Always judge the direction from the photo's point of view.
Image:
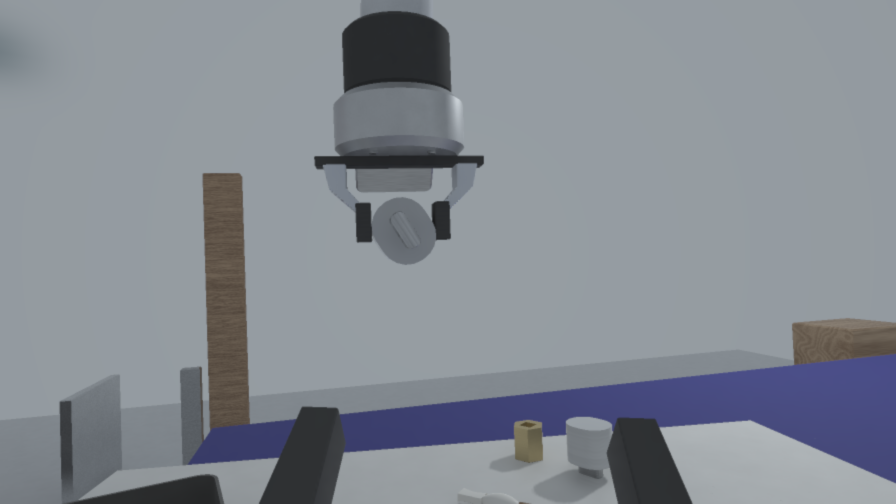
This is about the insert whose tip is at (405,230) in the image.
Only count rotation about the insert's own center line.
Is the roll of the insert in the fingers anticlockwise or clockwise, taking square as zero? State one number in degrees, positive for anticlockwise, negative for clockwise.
31

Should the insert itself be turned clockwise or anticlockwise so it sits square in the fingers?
Clockwise
